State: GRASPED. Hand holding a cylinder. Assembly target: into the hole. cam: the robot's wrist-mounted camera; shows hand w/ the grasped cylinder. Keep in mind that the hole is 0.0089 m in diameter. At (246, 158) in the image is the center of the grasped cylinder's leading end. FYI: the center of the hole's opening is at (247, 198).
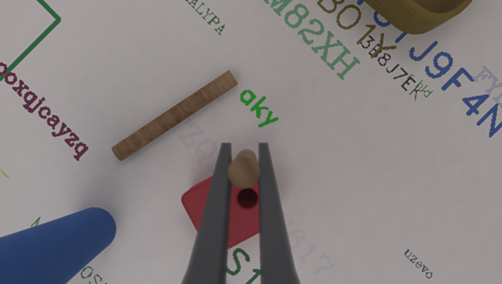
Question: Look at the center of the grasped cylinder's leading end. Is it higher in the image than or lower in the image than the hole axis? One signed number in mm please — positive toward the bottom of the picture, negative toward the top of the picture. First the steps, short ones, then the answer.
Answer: Tip at (246, 158), hole at (247, 198)
Gap along the axis ≈ 5.3 mm
Pushed straight in, it lands at (246, 158)
Its miss has a component of 40.3 px toward the top of the picture
Scale that way ≈ 2.32 px/mm
Offset = 40.3 / 2.32 = 17.4 mm
Answer: -17.4
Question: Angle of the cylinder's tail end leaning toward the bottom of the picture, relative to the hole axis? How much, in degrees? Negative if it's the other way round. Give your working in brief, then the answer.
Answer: Tip at (246, 158)
50 mm back along its center line: (244, 167)
If it were straight, that would be at (244, 167)
The difference has a component of 0.0 px toward the bottom of the picture
At about 3.35 px/mm, that's 0.0 / 3.35 = 0.0 mm
Its tail end leans asin(0.0 / 50) = 0° that way
Answer: 0
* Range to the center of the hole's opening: 18.2 cm
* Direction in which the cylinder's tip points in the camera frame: [0.00, -0.01, 1.00]
